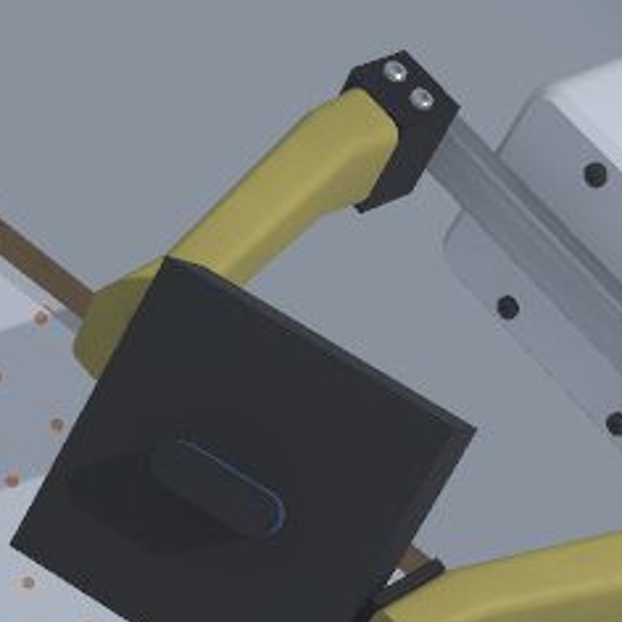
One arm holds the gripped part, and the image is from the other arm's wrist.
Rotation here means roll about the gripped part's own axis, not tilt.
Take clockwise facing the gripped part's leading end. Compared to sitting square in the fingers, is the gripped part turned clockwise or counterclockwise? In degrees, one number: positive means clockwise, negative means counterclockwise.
-16
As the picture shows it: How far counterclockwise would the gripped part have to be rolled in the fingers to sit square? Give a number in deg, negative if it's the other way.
-16
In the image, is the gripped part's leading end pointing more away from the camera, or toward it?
toward
